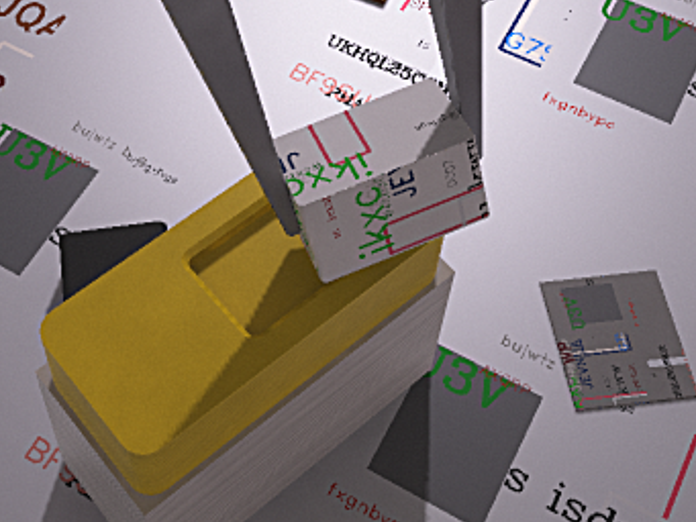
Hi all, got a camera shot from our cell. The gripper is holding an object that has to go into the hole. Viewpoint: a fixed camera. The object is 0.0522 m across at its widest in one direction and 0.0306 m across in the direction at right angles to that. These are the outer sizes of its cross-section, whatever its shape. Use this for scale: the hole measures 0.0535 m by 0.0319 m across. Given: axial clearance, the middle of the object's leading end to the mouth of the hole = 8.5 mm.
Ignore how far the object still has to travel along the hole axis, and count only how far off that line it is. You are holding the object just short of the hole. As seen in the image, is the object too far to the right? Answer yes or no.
Yes

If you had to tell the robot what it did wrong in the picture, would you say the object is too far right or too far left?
I'd say it's too far right.

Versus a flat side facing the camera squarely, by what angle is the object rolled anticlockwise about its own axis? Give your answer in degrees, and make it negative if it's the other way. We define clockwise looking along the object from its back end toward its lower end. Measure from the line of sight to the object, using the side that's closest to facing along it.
11

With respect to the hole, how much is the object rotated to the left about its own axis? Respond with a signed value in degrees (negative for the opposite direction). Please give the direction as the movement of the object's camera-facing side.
21

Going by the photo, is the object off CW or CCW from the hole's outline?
It's off 21° CW.

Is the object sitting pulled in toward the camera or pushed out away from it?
Pushed out away from the camera, 8 mm.

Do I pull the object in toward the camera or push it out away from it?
Pull it in toward the camera, 8 mm.

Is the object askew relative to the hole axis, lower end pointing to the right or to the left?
right

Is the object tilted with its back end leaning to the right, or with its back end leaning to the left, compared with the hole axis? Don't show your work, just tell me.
left

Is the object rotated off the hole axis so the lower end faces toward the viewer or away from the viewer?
toward

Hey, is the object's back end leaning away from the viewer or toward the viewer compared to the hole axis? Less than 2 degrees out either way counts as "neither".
away

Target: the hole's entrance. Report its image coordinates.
(288, 245)

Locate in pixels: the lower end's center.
(388, 216)

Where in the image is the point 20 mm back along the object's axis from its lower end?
(375, 167)

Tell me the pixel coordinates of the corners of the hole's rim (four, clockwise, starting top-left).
(184, 258), (321, 162), (391, 231), (253, 335)

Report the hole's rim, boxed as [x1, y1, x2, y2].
[184, 162, 391, 335]

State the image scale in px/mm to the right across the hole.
3.4

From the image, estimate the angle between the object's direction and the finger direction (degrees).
0

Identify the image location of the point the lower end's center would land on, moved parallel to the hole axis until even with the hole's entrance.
(385, 231)
